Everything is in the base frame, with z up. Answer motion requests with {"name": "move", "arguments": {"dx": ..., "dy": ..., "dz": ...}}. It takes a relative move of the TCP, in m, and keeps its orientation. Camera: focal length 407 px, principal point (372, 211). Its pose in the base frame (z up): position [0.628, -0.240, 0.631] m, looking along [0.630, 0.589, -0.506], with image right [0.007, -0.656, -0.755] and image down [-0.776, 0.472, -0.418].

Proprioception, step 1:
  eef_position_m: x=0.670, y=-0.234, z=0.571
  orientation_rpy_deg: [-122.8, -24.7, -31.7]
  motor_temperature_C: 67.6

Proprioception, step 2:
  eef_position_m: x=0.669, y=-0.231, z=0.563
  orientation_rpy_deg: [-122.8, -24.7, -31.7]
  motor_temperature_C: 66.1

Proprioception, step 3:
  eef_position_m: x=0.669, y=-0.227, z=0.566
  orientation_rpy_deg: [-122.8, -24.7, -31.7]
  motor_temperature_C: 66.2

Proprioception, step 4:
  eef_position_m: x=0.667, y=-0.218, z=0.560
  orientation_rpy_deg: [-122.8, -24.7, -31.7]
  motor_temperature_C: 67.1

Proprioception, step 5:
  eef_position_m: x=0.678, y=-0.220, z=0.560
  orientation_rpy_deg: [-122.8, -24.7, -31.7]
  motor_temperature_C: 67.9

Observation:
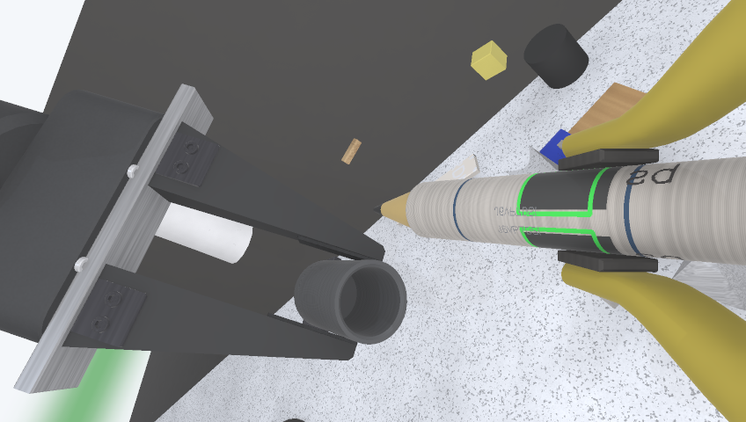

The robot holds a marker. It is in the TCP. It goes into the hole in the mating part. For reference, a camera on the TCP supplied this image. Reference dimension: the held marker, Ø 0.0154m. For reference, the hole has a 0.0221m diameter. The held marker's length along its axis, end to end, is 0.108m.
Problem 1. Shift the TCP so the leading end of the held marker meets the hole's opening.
{"name": "move", "arguments": {"dx": -0.025, "dy": 0.012, "dz": -0.010}}

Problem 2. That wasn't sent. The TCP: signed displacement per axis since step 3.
x=0.009, y=0.007, z=-0.006
